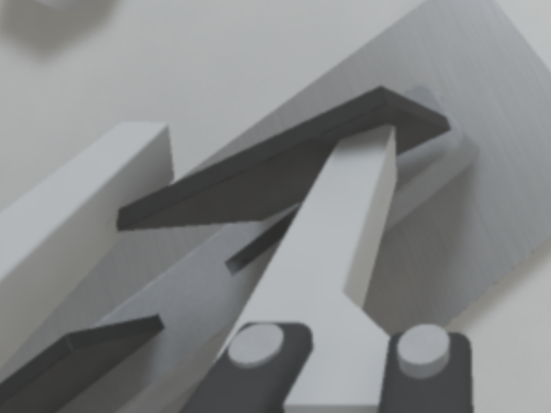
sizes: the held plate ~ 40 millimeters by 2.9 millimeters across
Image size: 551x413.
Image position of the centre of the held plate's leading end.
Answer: (356, 168)
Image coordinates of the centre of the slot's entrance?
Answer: (317, 200)
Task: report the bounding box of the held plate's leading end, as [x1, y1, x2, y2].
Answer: [258, 116, 452, 221]
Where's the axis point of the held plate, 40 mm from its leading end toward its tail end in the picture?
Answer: (260, 157)
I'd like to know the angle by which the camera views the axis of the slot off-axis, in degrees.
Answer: 20 deg
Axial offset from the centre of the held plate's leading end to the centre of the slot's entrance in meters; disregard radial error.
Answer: 0.004 m
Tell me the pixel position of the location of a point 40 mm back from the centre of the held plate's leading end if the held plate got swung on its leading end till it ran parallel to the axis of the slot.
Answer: (273, 146)
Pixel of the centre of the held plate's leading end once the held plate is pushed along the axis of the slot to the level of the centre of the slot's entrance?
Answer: (362, 169)
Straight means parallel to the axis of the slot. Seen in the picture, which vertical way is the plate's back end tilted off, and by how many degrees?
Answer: Down, 3°
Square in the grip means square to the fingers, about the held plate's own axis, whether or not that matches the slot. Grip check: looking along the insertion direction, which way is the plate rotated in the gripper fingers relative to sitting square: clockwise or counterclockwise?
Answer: Counterclockwise
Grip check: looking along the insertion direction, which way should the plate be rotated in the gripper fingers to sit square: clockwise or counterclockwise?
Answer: Clockwise
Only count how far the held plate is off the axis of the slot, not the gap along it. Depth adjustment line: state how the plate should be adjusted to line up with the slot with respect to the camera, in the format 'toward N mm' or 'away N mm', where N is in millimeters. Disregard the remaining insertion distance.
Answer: away 7 mm
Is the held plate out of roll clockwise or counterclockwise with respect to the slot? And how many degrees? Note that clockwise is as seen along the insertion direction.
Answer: clockwise, 13 deg
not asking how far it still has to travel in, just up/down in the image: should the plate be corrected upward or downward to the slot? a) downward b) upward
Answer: a
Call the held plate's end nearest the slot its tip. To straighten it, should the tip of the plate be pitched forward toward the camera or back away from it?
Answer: The tip should be pitched back away from the camera.
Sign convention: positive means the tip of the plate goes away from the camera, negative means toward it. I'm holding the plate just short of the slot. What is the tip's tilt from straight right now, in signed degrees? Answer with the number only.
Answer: -2
